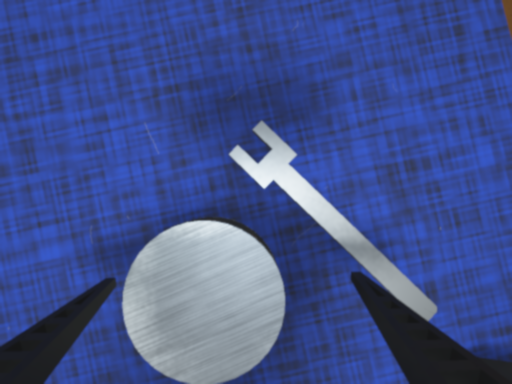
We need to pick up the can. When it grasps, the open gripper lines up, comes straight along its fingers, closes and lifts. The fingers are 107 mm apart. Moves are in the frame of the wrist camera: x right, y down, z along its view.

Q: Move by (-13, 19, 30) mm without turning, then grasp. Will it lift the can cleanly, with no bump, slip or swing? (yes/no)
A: yes

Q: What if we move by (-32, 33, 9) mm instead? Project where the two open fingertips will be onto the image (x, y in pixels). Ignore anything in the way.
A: (60, 344) and (279, 338)

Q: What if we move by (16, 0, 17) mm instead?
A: (164, 271) and (370, 265)

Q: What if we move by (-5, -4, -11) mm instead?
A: (90, 279) and (346, 273)

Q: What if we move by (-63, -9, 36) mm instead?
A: (37, 246) and (222, 242)
